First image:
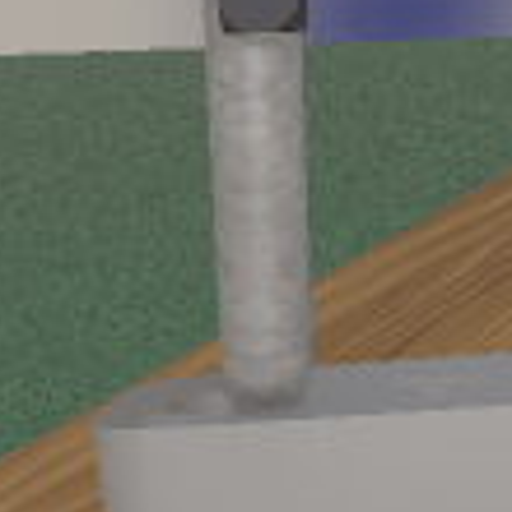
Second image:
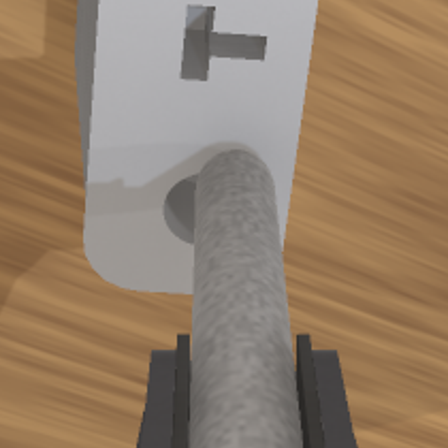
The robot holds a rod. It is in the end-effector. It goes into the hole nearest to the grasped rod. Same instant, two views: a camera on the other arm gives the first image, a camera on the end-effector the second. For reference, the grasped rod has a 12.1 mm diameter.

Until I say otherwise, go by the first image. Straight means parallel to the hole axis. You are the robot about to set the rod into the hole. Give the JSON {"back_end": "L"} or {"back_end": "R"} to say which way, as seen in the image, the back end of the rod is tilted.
{"back_end": "R"}
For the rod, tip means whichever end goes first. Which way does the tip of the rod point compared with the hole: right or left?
Left
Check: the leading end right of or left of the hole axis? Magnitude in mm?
Right, 6.9 mm
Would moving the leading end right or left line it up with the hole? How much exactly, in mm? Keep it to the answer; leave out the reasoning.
Left, 6.9 mm
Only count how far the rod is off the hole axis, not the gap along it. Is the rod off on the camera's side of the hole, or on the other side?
the camera's side
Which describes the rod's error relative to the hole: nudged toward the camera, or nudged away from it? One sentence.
It's nudged toward the camera.
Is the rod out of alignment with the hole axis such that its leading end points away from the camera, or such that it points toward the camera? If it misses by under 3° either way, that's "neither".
neither
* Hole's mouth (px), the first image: (217, 402)
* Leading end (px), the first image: (269, 403)
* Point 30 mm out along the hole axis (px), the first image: (190, 180)
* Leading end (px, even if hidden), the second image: (234, 170)
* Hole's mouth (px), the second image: (206, 210)
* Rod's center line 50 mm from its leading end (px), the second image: (243, 397)
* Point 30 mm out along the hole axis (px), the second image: (211, 344)
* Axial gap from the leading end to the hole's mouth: 0.2 mm
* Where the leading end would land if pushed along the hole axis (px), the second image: (234, 169)
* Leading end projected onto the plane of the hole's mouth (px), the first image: (269, 404)
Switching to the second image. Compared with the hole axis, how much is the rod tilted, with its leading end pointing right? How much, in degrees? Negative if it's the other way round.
1
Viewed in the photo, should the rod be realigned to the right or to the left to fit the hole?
Left
